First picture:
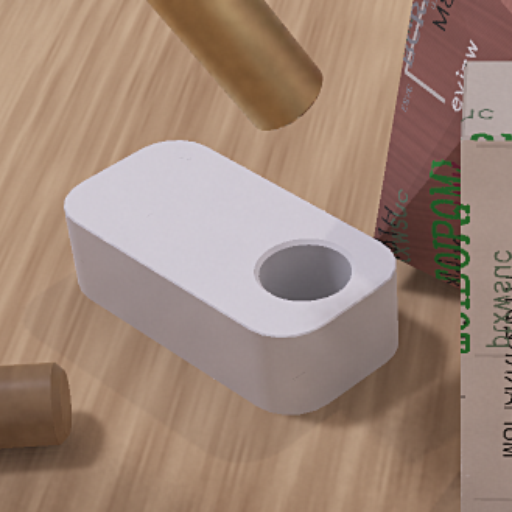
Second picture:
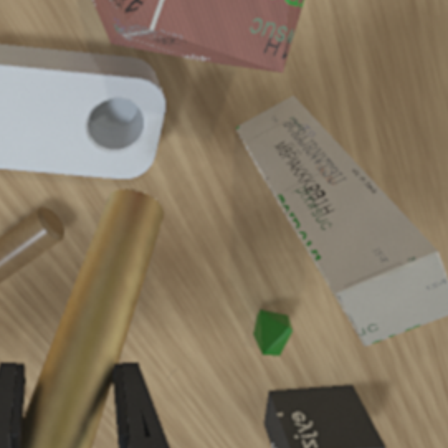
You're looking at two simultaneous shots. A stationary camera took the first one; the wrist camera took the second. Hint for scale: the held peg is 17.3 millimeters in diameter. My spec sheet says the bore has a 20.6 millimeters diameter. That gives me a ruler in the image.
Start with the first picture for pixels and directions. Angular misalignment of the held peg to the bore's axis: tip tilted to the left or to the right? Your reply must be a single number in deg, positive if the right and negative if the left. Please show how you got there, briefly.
Tip at [288, 100]
20 mm back along its center line: [230, 29]
If it were straight, that would be at [281, 10]
The difference has a component of 53.1 px to the left
At about 5.22 px/mm, that's 53.1 / 5.22 = 10.2 mm
Its tail end leans asin(10.2 / 20) = 31° that way, so its tip points to the right
Answer: 31
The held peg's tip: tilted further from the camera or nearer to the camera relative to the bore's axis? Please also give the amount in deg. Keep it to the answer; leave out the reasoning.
further, 3 deg
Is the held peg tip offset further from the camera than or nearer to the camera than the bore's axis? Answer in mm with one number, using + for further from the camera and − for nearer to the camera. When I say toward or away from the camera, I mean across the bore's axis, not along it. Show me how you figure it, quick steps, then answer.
The first picture: tip at [288, 100], bore at [305, 269]
The second picture: tip at [136, 205], bore at [116, 126]
Let g be the gap along the axis, d the offset away from the first picture's camera, and s the offset to the right in the first picture
s ≈ -0.6 mm
In the first picture it looks 33.7 mm out along the axis: 0.79 g + 0.61 d = 33.7
In the second picture it looks 23.9 mm out along the axis: 0.44 g - 0.77 d - 0.46 s = 23.9
Solving: g = 46.0 mm, d = -4.4 mm
Answer: -4.4
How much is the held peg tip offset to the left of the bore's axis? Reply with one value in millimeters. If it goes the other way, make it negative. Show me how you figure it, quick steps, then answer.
Tip at [288, 100], bore at [305, 269]
Gap along the axis ≈ 45.9 mm
Pushed straight in, it lands at [303, 282]
Its miss has a component of 2.6 px to the left
Scale that way ≈ 4.57 px/mm
Offset = 2.6 / 4.57 = 0.6 mm
Answer: 0.6
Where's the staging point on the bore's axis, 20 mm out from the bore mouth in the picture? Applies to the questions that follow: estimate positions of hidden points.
[299, 194]
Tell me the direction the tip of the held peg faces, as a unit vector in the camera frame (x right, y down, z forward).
[0.51, 0.54, 0.67]
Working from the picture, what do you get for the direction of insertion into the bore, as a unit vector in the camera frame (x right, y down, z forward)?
[0.01, 0.72, 0.70]
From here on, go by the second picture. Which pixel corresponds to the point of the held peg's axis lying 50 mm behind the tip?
[79, 367]
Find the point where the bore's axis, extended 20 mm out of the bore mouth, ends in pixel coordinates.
[120, 152]
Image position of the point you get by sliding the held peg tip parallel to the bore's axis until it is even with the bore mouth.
[122, 135]
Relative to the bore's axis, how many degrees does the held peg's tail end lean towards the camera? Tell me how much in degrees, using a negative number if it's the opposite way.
-19
